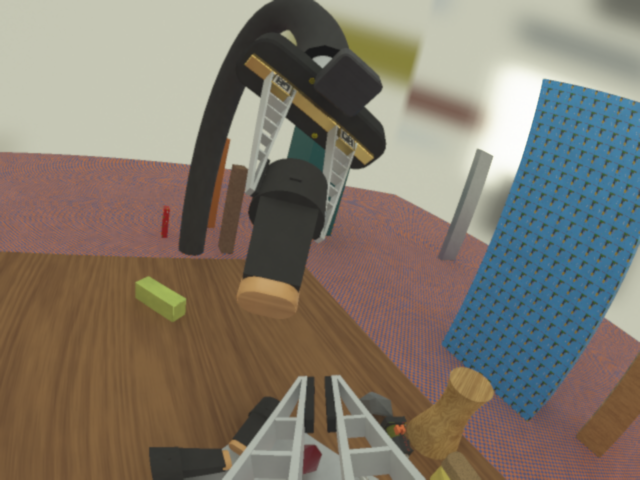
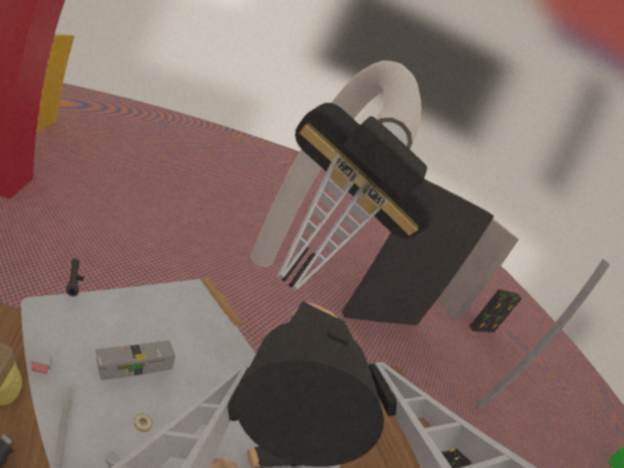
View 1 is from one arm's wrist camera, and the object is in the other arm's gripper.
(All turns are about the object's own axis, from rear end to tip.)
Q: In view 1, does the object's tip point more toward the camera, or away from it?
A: toward
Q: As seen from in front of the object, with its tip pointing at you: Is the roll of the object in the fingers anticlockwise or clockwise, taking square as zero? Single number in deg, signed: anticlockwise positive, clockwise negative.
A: 28.6
